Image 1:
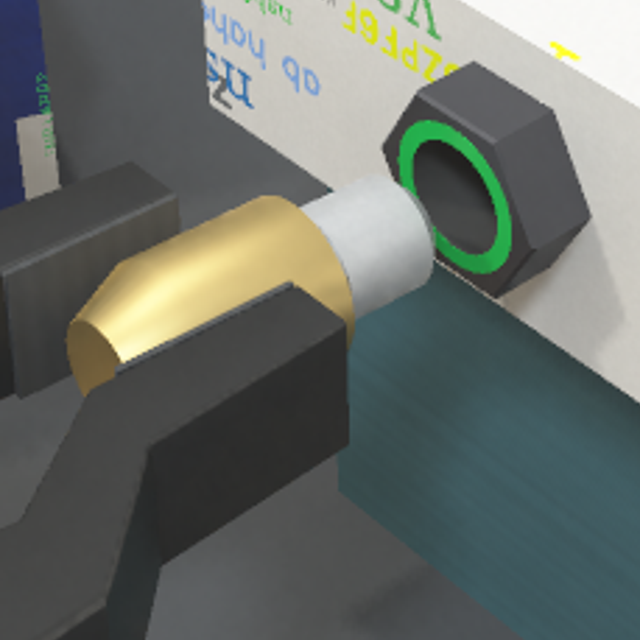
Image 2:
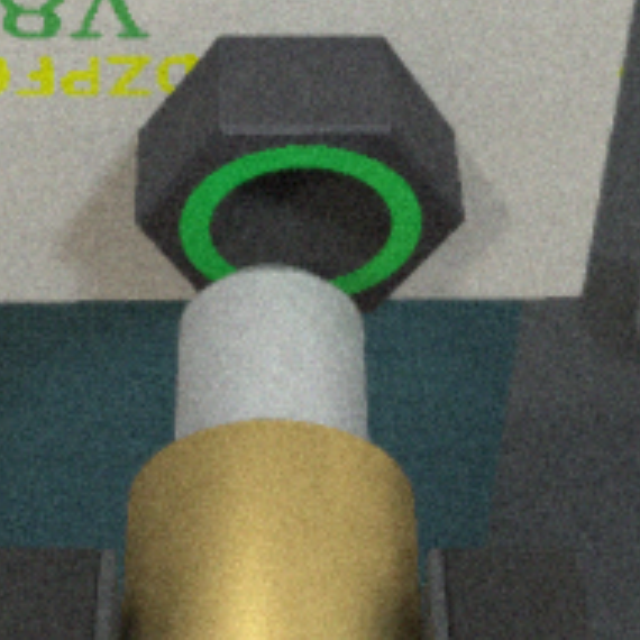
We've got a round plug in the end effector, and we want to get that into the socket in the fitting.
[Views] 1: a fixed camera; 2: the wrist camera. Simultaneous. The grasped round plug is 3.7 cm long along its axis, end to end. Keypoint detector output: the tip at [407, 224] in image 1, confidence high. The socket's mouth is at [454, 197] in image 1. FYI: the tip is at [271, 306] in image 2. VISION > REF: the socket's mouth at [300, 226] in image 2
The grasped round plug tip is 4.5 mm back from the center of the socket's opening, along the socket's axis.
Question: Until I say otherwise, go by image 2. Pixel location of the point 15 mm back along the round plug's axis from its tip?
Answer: [271, 524]

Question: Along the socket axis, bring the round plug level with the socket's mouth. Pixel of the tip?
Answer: [269, 248]

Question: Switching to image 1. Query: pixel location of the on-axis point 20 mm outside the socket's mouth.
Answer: [302, 282]

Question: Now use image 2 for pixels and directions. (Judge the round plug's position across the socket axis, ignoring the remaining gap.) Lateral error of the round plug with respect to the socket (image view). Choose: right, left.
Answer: Left

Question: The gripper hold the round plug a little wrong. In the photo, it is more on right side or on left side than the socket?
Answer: Left side

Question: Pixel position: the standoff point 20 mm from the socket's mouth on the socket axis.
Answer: [314, 514]

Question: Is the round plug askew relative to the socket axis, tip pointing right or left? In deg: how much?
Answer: 2 degrees right

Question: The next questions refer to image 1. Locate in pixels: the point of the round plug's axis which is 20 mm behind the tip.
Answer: [249, 302]

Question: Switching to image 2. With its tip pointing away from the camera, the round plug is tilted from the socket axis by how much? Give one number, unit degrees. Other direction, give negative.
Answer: 2

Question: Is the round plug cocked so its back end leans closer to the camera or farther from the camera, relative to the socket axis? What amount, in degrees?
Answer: 2 degrees closer

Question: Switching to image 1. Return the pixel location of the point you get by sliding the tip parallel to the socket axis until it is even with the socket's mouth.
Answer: [440, 205]

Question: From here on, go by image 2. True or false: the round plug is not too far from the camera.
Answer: False

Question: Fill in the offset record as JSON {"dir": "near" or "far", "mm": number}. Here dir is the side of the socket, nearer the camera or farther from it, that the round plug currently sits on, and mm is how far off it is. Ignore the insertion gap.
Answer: {"dir": "far", "mm": 2.2}
